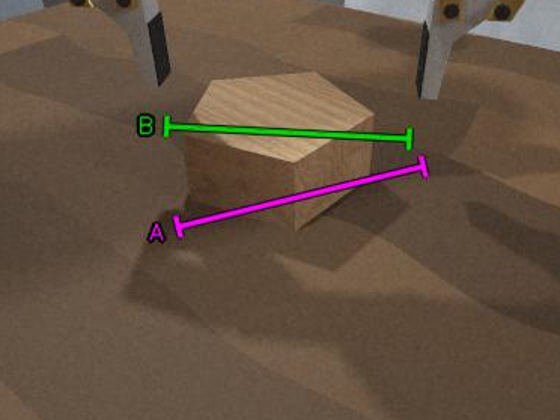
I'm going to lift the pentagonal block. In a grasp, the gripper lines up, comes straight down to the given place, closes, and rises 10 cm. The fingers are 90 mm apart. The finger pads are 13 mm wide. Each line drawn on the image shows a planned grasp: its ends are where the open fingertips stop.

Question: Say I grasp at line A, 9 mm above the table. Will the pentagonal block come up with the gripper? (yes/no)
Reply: no
